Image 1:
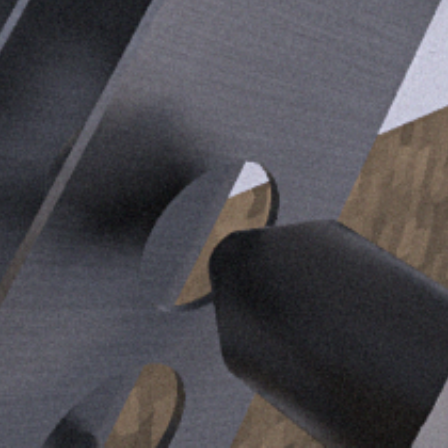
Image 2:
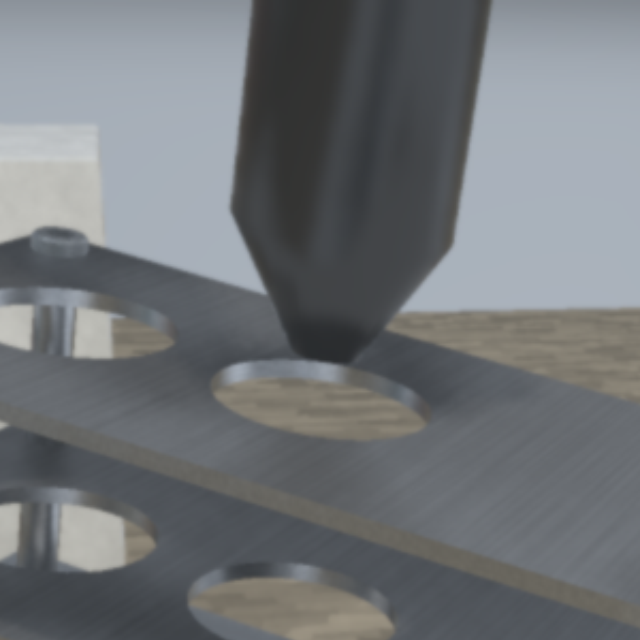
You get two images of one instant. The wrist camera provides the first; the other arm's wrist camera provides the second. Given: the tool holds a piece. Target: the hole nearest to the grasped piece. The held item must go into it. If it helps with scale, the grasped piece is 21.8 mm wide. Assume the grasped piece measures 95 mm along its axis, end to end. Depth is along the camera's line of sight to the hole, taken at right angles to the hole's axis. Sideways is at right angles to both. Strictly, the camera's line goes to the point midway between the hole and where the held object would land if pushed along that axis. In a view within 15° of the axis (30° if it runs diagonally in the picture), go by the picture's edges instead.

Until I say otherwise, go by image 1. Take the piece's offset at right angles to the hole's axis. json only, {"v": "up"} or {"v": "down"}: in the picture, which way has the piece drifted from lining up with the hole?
{"v": "down"}

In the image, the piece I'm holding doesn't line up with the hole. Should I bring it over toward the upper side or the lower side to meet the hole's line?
upper

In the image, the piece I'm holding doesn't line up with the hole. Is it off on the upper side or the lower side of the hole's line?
lower
